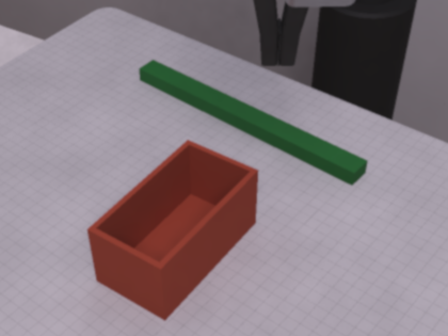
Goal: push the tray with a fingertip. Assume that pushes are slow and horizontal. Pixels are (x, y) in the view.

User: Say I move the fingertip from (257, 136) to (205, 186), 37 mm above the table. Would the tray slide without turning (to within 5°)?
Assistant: Yes
